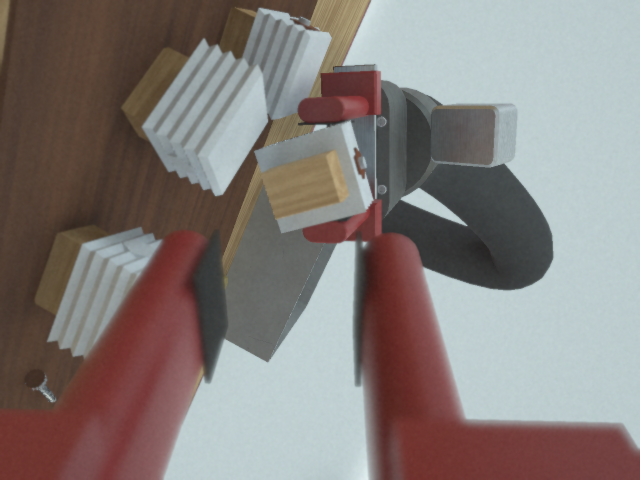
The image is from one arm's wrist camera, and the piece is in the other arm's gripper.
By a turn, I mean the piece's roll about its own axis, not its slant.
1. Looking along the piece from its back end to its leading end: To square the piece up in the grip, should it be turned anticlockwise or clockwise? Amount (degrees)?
15° anticlockwise
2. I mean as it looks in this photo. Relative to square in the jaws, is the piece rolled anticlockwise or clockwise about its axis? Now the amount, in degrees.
15° anticlockwise
